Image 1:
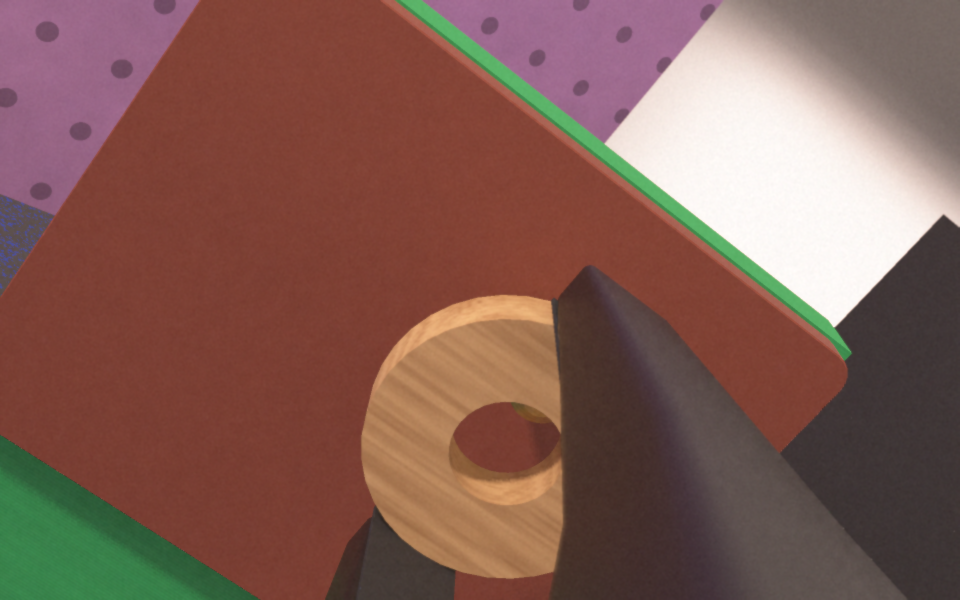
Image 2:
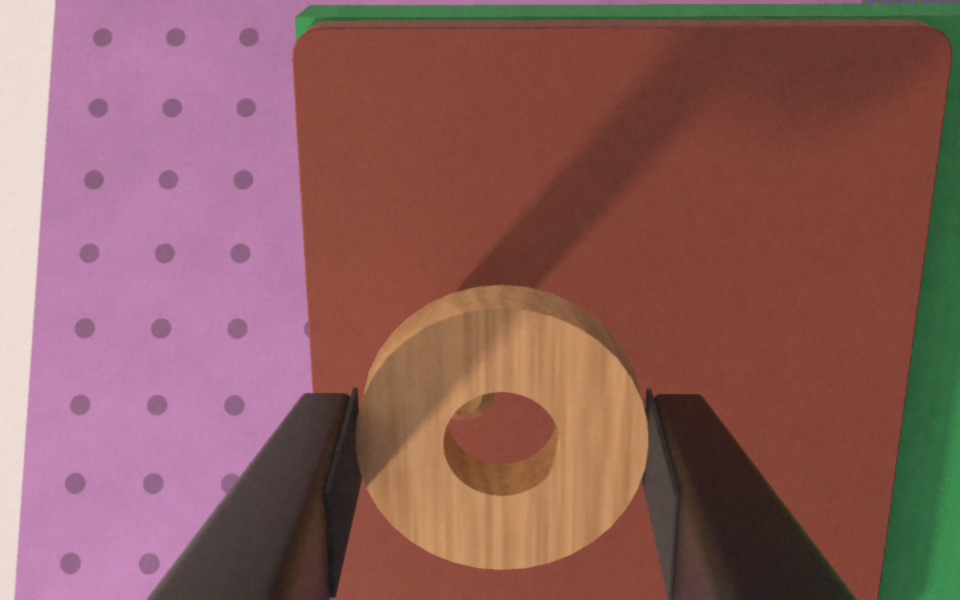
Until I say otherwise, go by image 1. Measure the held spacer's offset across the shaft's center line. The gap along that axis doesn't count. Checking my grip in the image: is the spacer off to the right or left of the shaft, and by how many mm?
Left, 5.5 mm
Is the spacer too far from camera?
Yes
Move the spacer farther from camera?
No
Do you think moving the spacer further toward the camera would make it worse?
No
